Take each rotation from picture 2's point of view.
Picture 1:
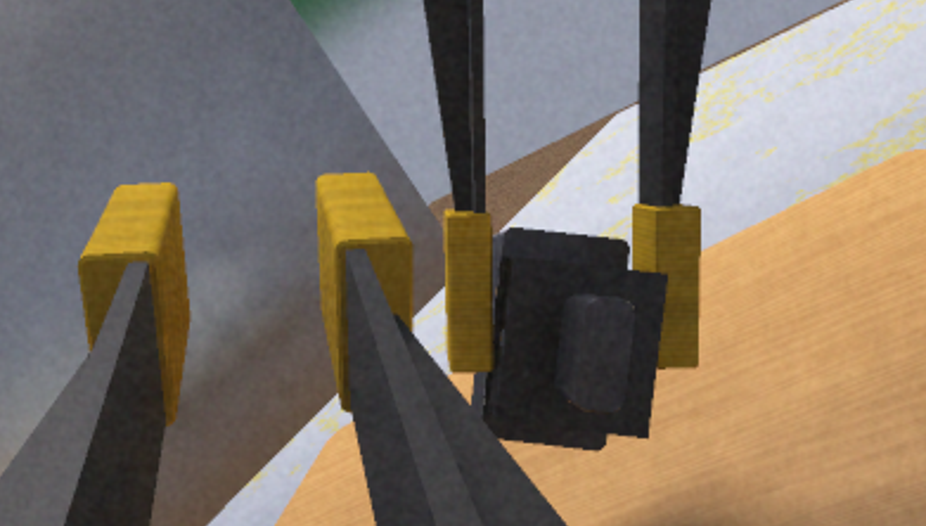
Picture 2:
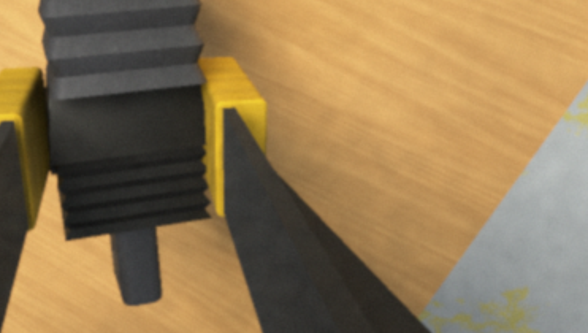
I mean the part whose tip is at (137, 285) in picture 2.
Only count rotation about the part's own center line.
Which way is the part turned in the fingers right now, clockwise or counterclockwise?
counterclockwise
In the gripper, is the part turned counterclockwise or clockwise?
counterclockwise
